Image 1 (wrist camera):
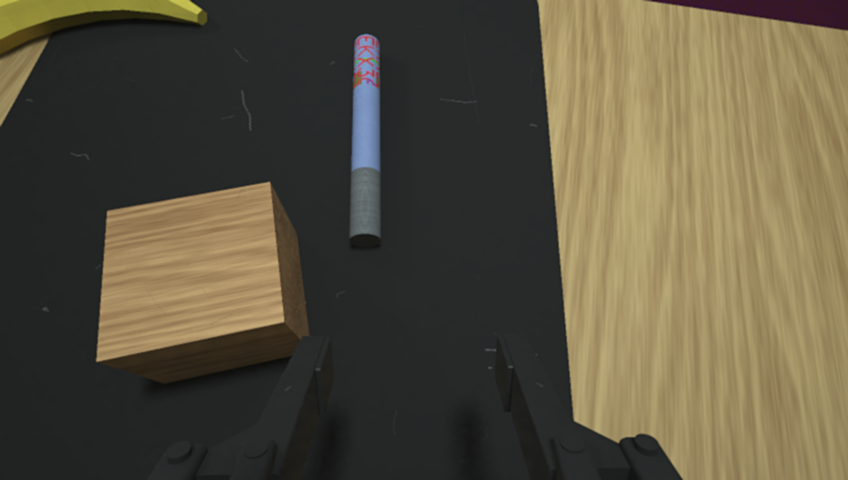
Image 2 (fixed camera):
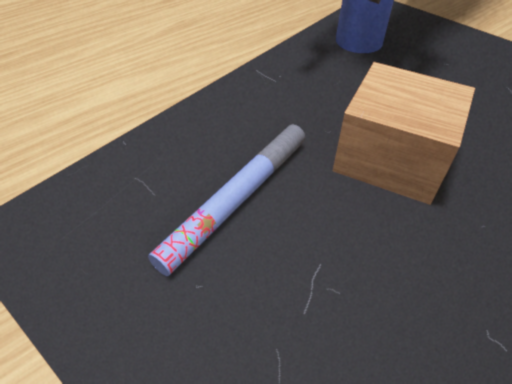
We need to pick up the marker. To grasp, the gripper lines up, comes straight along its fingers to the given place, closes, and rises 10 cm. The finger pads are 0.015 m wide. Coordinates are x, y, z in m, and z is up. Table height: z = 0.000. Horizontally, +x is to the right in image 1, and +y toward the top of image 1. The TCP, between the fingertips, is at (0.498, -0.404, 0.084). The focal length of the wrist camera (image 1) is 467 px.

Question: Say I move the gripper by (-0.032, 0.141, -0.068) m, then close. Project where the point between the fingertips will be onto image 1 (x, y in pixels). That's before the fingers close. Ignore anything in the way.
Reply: (359, 129)

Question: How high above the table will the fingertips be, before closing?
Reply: 0.015 m

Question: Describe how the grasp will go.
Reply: It's held firmly, and lifts cleanly.

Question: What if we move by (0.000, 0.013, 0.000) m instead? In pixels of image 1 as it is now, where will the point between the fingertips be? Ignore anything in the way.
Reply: (414, 315)

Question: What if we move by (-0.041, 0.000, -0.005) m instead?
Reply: (282, 359)

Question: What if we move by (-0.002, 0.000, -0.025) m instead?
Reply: (409, 371)
